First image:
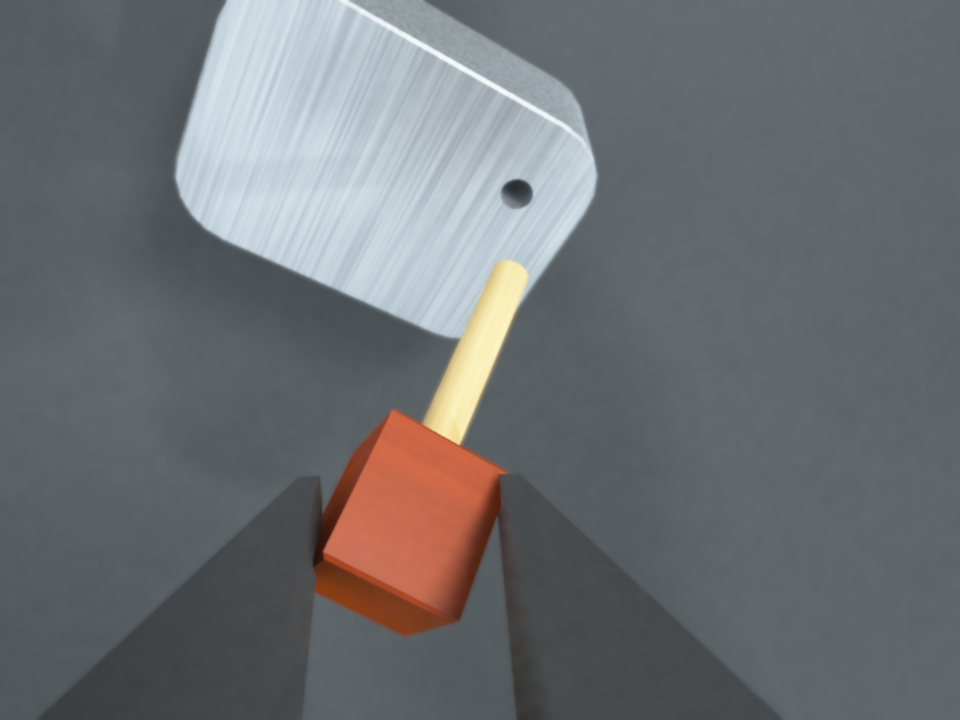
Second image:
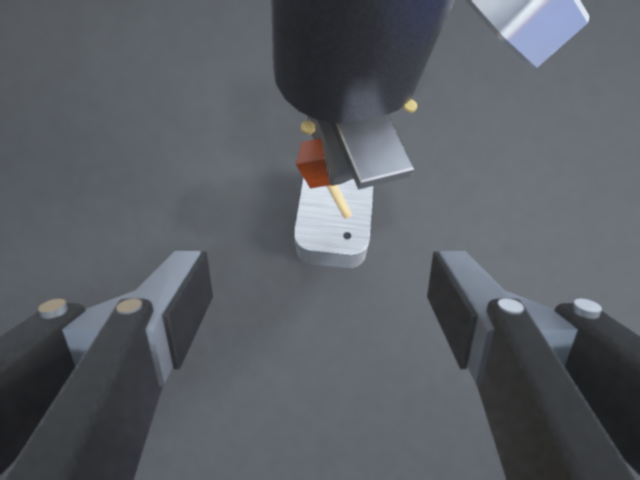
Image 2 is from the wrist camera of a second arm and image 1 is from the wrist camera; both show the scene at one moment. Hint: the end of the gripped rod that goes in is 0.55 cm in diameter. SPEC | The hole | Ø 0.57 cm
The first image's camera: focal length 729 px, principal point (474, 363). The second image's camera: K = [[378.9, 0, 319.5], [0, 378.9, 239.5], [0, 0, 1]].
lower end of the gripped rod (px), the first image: (511, 272)
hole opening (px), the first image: (516, 194)
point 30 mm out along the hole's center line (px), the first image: (522, 287)
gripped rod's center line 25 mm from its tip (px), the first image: (452, 407)
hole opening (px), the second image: (347, 235)
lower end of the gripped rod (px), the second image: (347, 215)
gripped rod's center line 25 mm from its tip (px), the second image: (332, 186)
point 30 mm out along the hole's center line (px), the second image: (349, 212)
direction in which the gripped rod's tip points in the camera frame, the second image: [0.37, 0.57, 0.73]
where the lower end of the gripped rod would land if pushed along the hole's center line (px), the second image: (345, 234)
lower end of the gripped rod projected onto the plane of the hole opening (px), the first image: (508, 198)

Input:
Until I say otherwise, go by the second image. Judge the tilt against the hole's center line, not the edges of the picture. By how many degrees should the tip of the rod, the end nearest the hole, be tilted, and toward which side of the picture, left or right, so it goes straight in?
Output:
23° to the left

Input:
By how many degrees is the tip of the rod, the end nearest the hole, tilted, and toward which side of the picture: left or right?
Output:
23° to the right

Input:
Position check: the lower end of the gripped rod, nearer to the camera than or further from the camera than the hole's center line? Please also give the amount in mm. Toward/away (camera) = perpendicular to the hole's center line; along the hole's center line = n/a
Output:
0.9 mm further

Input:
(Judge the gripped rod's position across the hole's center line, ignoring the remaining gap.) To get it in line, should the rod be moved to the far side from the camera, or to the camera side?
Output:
To the camera side, 0.9 mm.

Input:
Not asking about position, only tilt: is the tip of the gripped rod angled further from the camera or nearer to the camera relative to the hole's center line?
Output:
nearer

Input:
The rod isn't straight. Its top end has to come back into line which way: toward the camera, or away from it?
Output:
toward

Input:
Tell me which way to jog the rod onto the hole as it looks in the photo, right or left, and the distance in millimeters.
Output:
Right, 1.4 millimeters

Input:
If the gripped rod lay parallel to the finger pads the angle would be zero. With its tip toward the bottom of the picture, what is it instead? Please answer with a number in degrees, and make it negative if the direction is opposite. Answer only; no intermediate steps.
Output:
22

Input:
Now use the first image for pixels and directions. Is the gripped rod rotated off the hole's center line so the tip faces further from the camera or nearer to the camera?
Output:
nearer

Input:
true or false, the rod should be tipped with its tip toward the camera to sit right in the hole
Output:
false
